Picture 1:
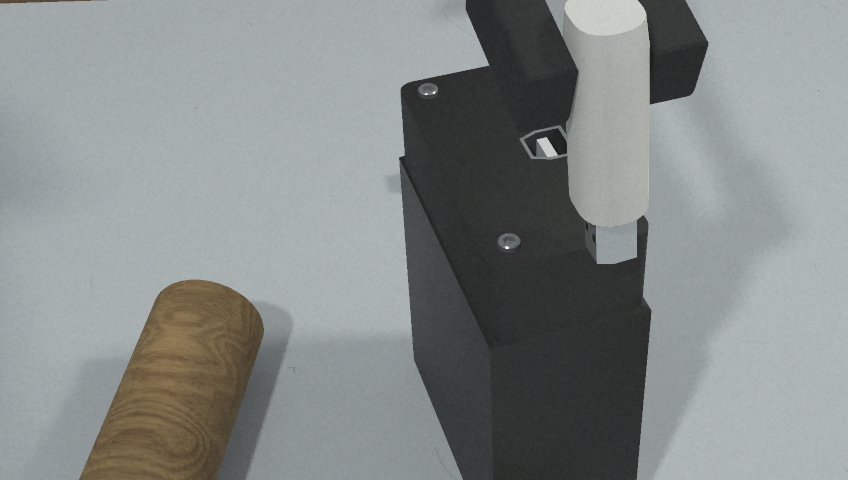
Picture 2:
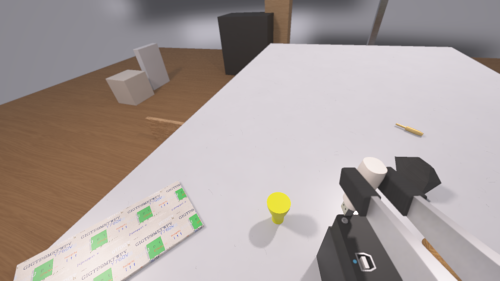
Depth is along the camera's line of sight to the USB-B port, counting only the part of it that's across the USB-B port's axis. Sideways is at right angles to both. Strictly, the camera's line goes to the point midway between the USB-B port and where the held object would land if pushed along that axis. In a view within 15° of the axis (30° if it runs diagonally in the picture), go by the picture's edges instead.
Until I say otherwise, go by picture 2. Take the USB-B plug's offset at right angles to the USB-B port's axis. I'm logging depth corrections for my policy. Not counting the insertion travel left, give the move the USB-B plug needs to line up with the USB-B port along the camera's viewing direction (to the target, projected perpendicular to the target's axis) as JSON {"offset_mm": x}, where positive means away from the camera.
{"offset_mm": -25}
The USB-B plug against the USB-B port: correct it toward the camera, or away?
toward the camera
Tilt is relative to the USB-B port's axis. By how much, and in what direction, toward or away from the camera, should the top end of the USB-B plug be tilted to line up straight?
3° toward the camera
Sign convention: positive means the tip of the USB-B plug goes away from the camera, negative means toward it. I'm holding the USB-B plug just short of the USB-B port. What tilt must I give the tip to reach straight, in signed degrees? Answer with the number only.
3
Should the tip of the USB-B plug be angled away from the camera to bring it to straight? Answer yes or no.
yes
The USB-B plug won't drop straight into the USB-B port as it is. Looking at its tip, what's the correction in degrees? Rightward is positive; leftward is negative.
+2°
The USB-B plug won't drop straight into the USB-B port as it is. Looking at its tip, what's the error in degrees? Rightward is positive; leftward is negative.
-2°
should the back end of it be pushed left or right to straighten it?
left
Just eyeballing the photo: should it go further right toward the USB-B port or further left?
It should go further right.
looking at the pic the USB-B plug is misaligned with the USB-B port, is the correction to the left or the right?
to the right
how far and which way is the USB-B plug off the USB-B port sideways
24 mm left
